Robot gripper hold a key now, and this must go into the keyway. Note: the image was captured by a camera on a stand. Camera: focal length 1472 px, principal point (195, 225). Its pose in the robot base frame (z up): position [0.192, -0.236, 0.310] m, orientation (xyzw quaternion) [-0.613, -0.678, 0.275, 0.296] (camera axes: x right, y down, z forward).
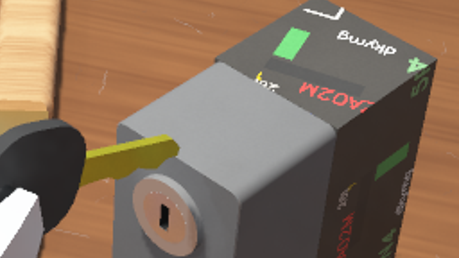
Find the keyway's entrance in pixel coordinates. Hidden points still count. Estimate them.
(164, 217)
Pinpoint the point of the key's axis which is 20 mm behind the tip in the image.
(107, 164)
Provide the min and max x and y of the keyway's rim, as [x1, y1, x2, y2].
[159, 202, 169, 232]
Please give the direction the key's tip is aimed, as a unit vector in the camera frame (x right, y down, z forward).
[0.67, -0.20, 0.72]
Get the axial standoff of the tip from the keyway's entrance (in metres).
0.0040
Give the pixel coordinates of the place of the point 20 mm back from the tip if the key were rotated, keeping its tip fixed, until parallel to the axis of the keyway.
(108, 192)
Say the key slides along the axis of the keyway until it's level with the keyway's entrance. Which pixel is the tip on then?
(187, 140)
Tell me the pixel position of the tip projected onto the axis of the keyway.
(152, 225)
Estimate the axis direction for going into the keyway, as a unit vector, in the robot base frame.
[-0.79, 0.61, 0.00]
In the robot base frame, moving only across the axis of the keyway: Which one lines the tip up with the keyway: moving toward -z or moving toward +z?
-z
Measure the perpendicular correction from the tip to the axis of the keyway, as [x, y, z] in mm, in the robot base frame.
[-3.0, -3.9, -25.2]
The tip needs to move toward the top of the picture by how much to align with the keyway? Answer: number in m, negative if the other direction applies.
-0.0111
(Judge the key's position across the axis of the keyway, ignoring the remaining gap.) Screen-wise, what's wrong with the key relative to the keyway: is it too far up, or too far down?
It's too far up on the screen.
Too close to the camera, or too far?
Too close.
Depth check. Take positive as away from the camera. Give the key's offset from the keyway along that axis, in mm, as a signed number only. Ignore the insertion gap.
-23.1
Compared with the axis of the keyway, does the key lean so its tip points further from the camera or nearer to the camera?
Further
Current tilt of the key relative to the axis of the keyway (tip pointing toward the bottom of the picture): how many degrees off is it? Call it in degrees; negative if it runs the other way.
13
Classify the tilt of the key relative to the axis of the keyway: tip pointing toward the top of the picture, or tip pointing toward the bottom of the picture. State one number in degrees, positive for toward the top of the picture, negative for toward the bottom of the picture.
-13
